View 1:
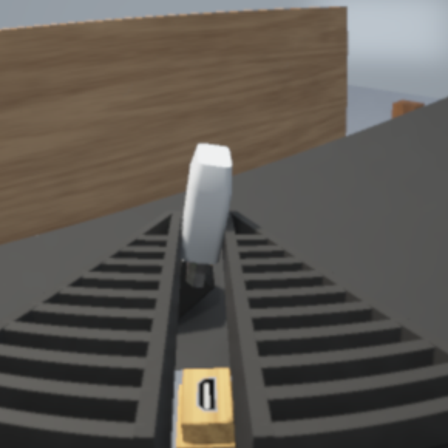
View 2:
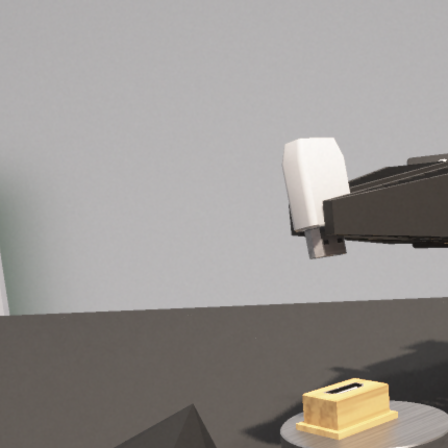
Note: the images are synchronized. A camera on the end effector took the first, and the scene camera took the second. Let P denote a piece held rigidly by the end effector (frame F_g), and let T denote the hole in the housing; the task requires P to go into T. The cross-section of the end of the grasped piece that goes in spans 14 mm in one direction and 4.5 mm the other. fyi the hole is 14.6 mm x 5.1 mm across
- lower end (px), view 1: x=194, y=273
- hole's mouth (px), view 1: x=206, y=394
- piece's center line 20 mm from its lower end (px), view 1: x=205, y=210
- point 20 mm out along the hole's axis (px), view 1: x=204, y=349
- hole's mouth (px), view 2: x=345, y=388
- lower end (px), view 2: x=330, y=256
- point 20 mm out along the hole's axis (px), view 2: x=342, y=329
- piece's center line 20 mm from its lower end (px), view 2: x=318, y=192
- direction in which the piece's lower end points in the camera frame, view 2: [0.18, 0.98, 0.11]
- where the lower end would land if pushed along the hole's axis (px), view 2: x=338, y=392
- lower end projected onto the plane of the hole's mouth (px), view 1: x=201, y=383

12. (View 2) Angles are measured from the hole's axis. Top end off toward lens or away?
away

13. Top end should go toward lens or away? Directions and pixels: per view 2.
toward

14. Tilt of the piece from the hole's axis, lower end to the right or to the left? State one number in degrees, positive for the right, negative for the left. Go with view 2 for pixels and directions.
7

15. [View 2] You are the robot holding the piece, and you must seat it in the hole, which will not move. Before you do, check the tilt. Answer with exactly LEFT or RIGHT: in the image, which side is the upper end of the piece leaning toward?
LEFT

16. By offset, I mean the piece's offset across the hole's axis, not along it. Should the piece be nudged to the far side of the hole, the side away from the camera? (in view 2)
Yes

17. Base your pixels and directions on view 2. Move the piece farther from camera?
Yes
